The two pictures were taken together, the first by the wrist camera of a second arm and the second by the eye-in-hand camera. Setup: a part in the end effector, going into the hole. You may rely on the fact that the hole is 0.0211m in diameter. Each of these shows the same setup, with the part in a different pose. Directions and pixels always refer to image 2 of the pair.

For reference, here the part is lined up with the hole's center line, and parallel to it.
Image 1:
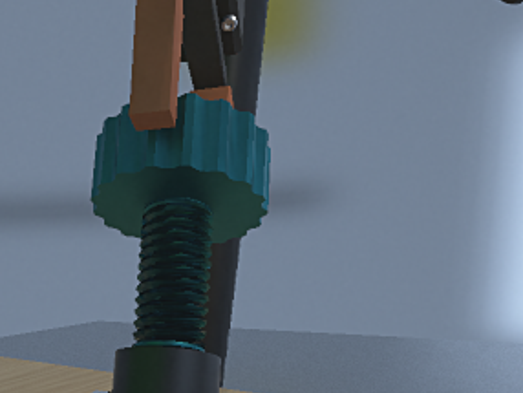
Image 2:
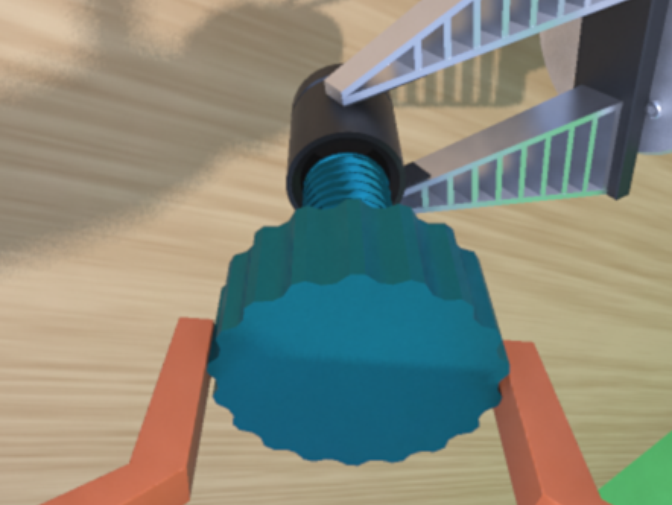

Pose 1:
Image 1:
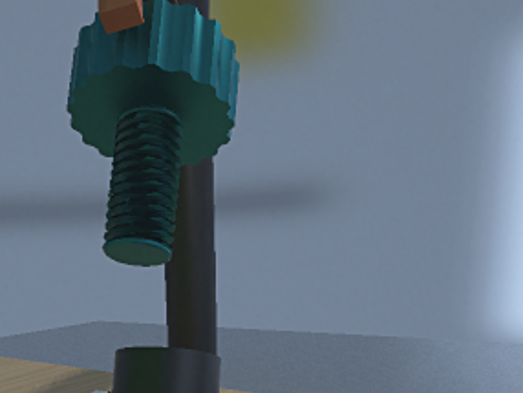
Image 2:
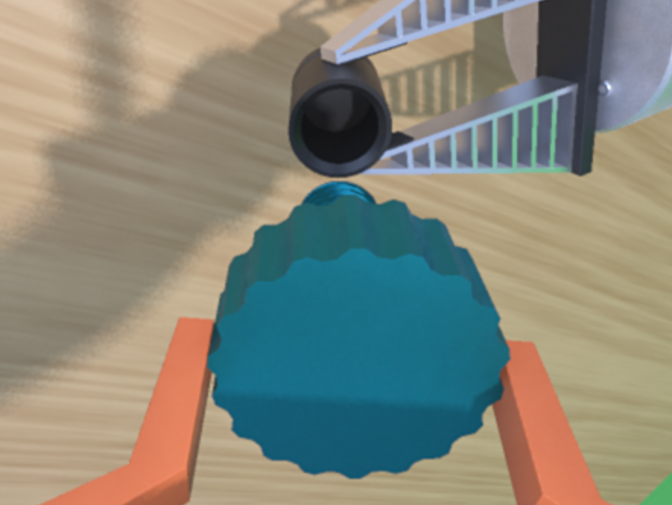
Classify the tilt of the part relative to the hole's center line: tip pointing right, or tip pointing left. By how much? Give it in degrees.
0.8° left
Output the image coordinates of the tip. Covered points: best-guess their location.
(337, 216)

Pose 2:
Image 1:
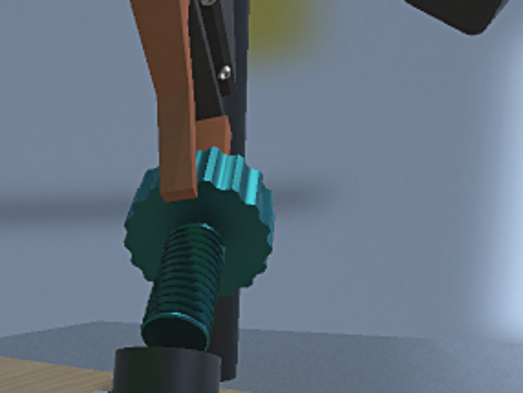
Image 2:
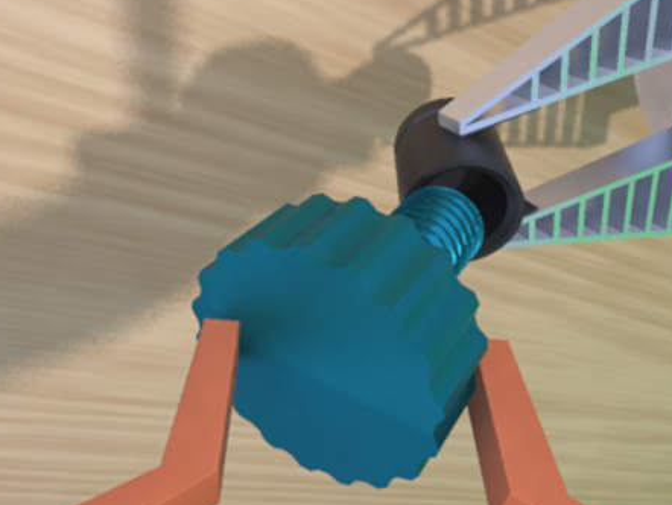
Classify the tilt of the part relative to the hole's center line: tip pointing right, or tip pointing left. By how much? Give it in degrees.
26.8° right
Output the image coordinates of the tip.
(442, 224)

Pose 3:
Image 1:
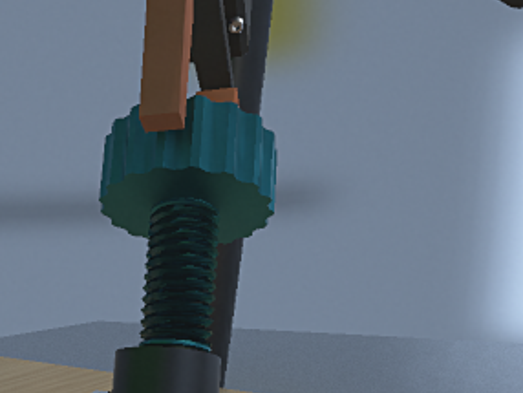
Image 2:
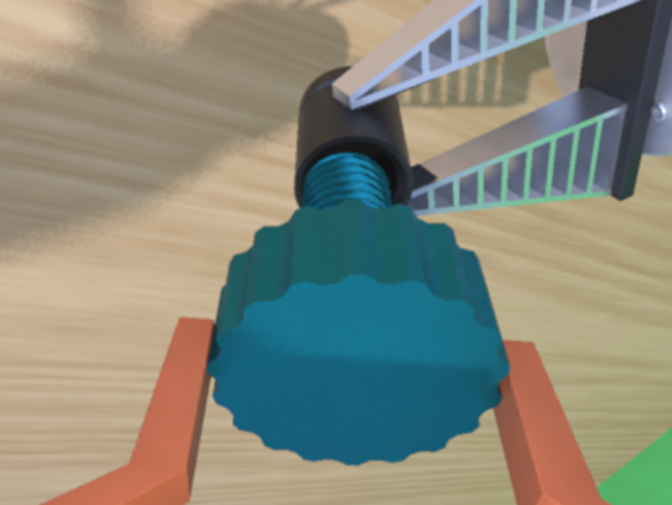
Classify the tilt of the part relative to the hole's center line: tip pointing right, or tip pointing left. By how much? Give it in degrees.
0.1° left
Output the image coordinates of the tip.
(345, 187)

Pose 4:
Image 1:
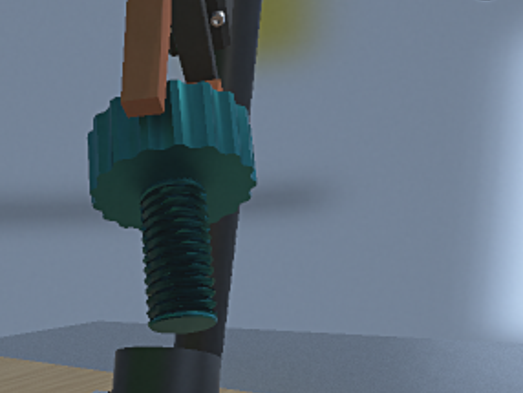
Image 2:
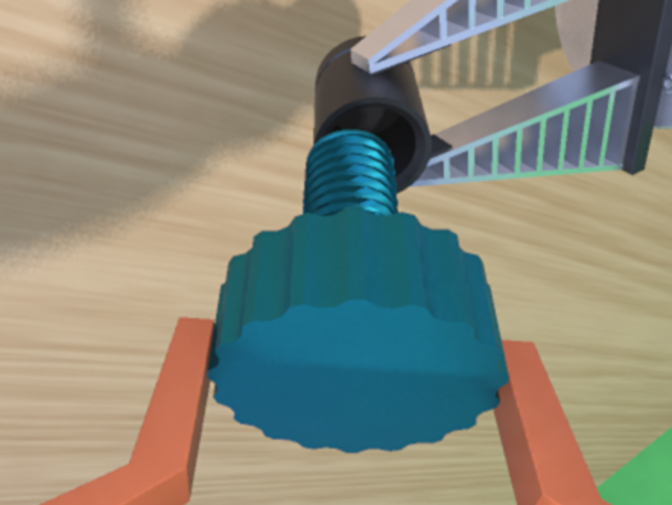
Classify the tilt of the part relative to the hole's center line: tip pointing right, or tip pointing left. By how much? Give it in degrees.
1.6° right
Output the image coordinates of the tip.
(348, 163)

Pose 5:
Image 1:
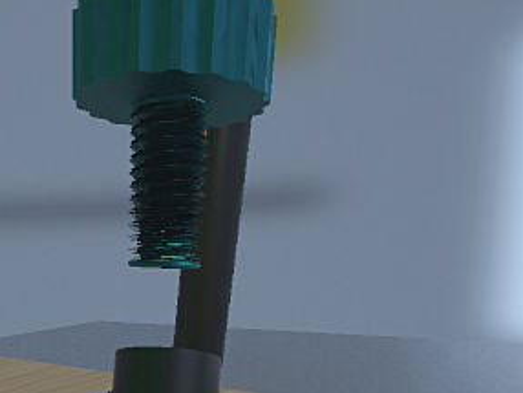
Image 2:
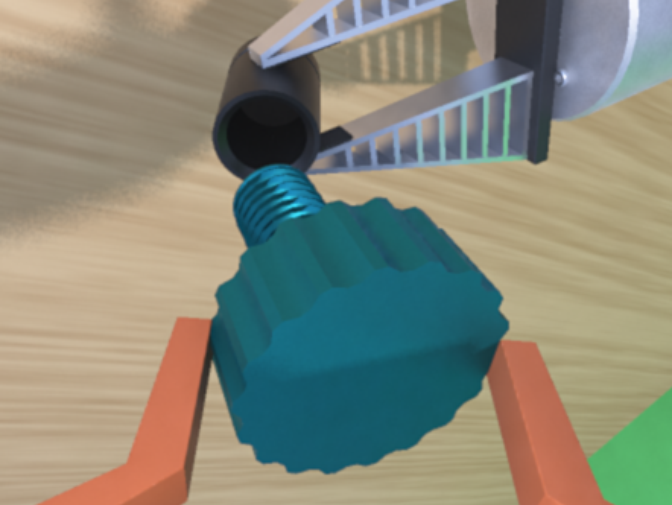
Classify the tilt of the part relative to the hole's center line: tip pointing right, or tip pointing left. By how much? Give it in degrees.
20.3° left
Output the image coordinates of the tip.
(272, 200)
